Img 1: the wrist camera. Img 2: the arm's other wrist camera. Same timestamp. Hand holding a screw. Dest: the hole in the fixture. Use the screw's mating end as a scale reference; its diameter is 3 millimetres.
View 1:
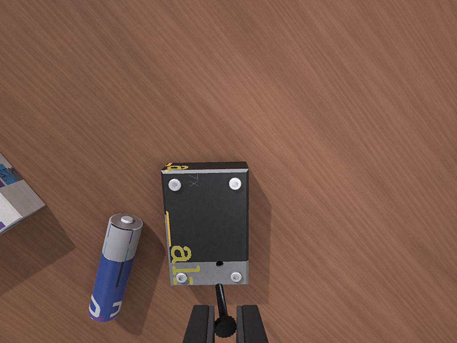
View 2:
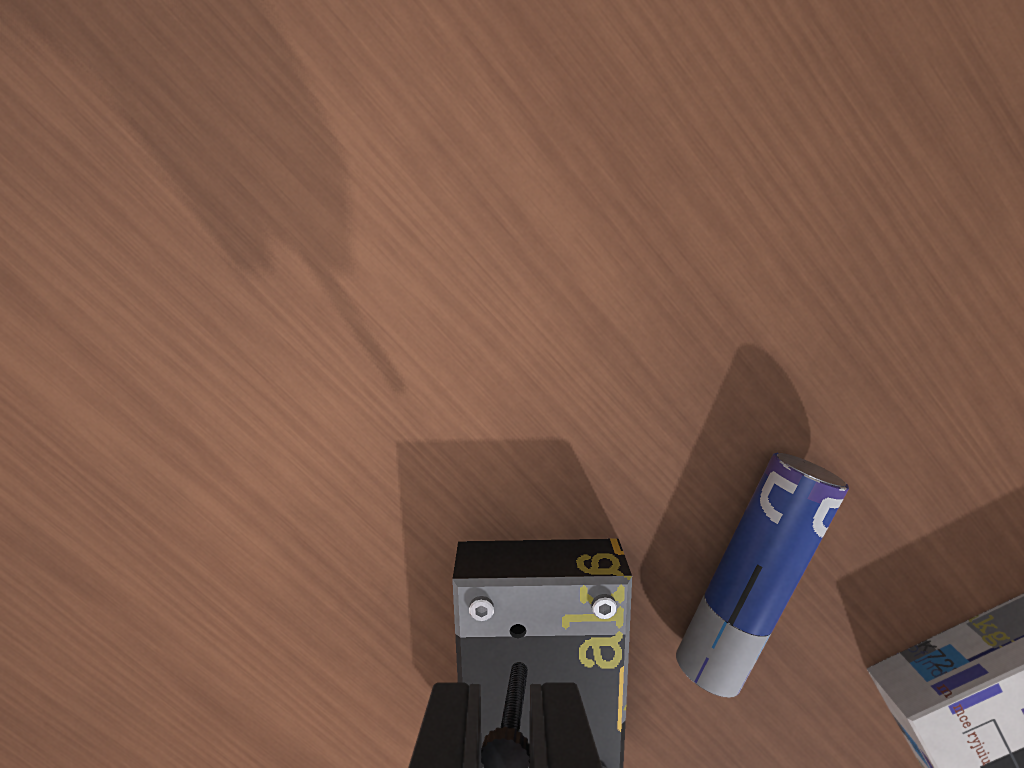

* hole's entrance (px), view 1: [219, 264]
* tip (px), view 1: [219, 286]
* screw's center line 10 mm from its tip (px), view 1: [222, 306]
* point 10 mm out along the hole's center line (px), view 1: [219, 279]
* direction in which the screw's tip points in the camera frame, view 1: [-0.13, -0.31, 0.94]
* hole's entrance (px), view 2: [518, 631]
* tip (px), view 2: [519, 668]
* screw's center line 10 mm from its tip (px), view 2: [512, 711]
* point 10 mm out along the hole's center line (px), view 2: [519, 668]
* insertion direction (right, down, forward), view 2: [0.00, -0.27, 0.96]
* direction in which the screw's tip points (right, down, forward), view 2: [0.13, -0.21, 0.97]
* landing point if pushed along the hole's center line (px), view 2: [518, 624]
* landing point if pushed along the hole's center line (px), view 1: [219, 267]

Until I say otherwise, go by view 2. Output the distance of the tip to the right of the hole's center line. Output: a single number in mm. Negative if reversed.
0

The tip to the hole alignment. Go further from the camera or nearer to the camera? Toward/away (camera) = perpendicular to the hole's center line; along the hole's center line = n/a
further

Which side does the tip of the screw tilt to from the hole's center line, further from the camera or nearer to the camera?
further

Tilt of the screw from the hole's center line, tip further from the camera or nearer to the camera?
further

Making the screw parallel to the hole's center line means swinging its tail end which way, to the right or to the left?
right

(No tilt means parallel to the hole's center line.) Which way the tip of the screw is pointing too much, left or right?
It points too much to the right.
